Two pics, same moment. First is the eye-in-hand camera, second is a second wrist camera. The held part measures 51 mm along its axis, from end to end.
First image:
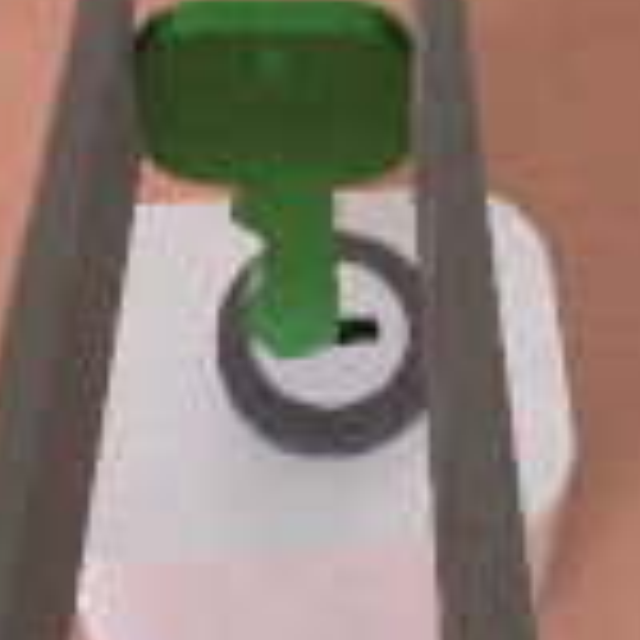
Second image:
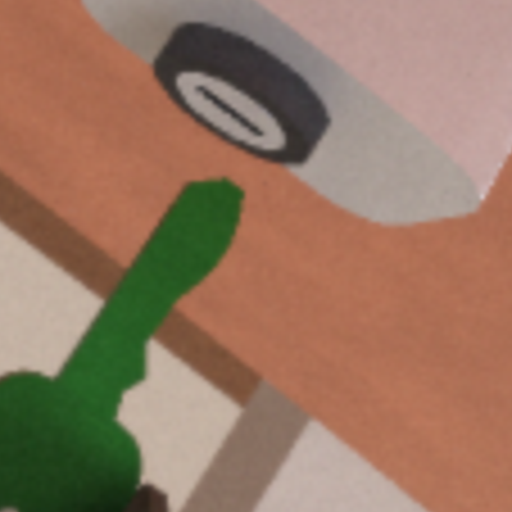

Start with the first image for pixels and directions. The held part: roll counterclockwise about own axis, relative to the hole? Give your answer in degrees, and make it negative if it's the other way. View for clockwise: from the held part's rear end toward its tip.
-3

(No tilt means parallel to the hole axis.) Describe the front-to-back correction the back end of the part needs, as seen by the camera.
Leaning toward the camera

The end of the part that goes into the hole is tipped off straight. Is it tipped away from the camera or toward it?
toward

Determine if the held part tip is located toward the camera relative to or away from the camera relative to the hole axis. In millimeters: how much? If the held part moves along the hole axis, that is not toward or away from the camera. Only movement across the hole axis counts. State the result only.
toward, 5.2 mm

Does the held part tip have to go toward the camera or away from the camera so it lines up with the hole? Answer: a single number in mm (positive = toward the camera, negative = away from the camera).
-5.2

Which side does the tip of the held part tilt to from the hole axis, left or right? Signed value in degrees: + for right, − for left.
0
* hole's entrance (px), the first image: (329, 332)
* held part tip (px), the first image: (289, 347)
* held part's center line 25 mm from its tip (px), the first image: (281, 202)
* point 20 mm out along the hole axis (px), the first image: (327, 238)
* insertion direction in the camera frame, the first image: [0.00, 0.55, 0.83]
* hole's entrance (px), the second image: (230, 111)
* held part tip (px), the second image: (232, 184)
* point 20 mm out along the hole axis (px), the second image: (141, 247)
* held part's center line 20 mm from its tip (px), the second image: (136, 328)
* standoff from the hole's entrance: 8.8 mm
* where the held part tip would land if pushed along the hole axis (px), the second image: (271, 123)
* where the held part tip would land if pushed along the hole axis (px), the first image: (292, 385)
